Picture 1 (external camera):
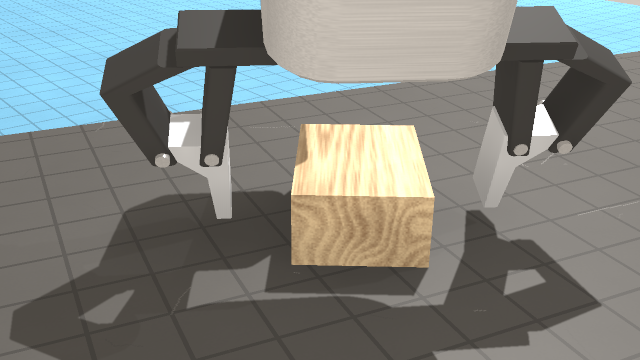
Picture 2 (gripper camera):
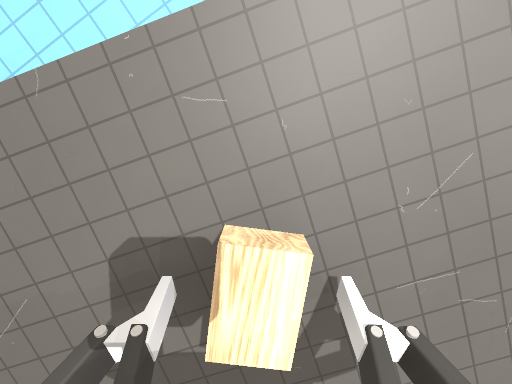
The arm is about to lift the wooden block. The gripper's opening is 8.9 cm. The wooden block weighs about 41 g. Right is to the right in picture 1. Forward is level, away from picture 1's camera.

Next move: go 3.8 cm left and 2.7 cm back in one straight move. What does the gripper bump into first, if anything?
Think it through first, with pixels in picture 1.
Path of the gripper's tip: (357, 196) to (244, 231)
Height above the table: 0.8 cm to 0.8 cm
After 2.7 cm, a finger hits the wooden block at (419, 194).
Answer: The wooden block
